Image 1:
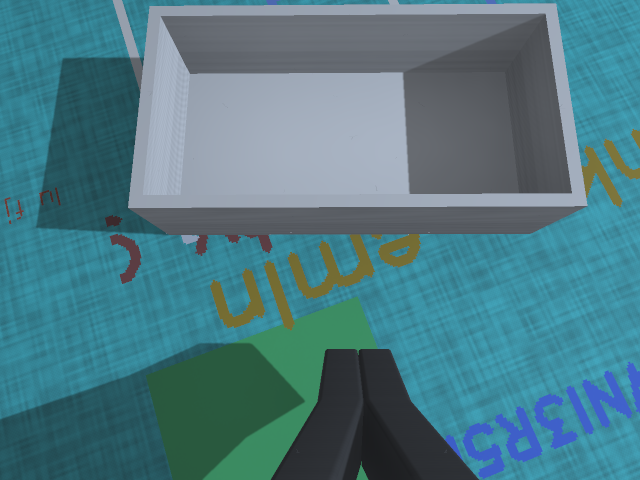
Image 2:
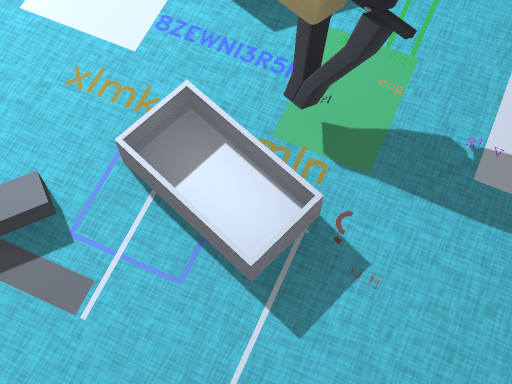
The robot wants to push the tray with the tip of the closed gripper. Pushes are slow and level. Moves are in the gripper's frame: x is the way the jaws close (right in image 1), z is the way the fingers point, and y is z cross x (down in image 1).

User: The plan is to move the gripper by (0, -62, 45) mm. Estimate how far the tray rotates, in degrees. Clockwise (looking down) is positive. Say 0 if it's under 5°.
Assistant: 0
